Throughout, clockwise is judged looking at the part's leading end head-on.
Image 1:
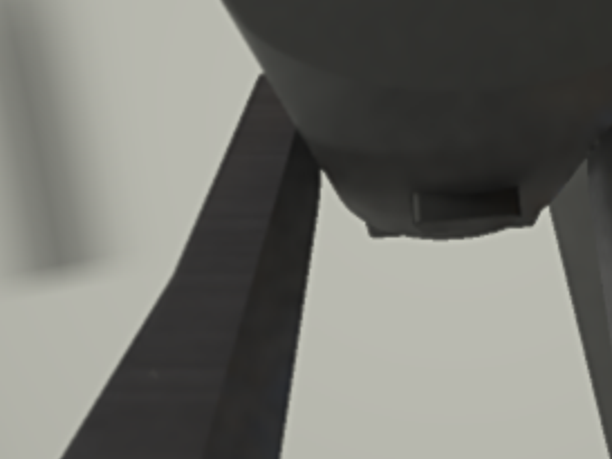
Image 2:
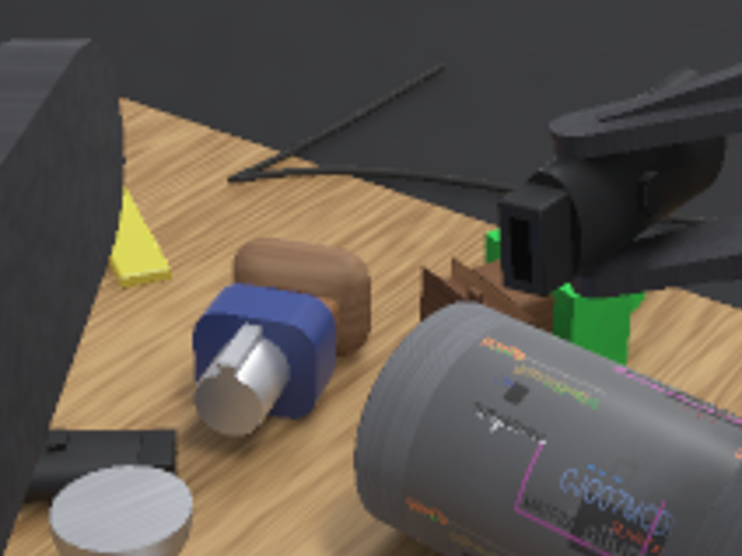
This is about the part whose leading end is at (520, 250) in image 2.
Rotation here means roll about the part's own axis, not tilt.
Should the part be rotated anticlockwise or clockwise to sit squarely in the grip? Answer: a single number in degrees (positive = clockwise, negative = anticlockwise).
-4

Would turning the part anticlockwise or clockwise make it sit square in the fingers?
anticlockwise
